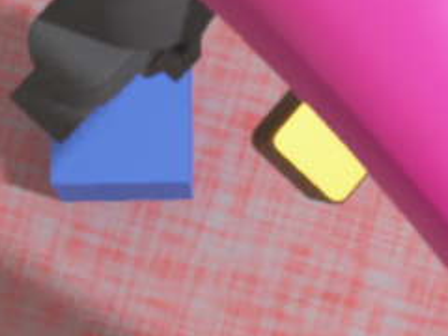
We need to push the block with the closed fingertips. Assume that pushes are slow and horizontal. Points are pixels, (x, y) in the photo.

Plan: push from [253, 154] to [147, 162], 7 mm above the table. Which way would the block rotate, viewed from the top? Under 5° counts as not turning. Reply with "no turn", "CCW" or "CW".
CW
